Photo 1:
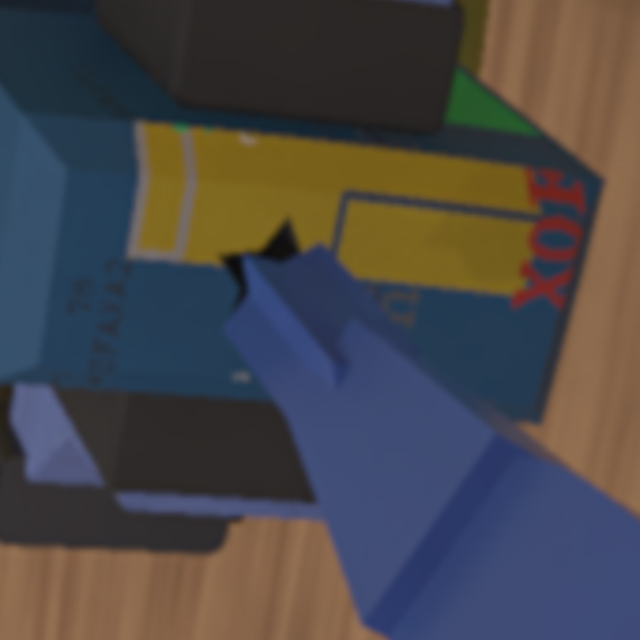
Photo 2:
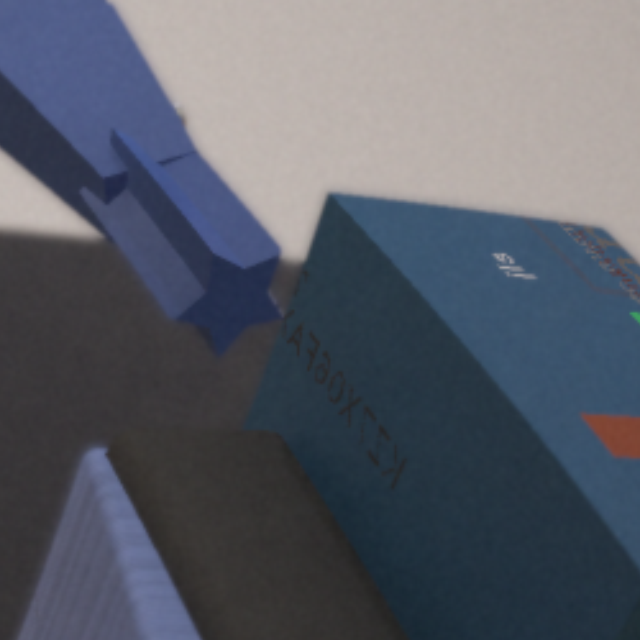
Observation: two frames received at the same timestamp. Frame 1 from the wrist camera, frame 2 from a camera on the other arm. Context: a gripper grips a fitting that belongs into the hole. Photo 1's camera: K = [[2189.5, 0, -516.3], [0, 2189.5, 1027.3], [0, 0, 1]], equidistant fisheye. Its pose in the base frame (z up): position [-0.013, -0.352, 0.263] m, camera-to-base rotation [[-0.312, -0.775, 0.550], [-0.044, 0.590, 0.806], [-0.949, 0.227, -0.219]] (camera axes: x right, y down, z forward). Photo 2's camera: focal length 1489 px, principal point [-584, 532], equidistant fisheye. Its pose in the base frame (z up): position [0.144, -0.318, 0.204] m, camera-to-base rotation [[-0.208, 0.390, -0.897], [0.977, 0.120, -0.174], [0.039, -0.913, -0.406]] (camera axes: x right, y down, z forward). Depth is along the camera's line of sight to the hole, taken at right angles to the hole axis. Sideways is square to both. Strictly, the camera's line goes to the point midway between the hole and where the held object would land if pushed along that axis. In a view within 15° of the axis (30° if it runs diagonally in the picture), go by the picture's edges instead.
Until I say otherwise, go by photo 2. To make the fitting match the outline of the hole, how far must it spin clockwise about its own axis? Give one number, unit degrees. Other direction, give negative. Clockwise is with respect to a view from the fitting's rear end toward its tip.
-22
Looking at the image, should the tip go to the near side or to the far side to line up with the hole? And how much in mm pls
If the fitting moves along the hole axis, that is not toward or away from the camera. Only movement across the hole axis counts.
4.3 mm to the far side
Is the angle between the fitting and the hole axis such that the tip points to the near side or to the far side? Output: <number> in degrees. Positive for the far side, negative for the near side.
0
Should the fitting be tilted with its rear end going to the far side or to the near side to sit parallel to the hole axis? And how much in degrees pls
0°
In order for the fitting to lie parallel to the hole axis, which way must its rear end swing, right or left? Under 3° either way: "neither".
neither
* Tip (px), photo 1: [283, 298]
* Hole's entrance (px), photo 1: [275, 280]
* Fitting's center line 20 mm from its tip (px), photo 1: [415, 462]
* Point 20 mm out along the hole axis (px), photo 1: [396, 427]
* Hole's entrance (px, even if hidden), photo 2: [330, 463]
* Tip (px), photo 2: [235, 301]
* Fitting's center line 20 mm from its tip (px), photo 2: [104, 135]
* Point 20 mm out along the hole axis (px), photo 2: [186, 260]
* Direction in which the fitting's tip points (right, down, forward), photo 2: [0.00, 0.66, -0.75]
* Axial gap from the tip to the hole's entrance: 9.7 mm
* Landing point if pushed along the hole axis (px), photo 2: [312, 407]
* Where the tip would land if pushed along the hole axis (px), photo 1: [230, 234]
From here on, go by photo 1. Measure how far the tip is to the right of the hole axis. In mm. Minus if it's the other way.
-3.4
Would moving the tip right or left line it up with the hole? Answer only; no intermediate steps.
Right
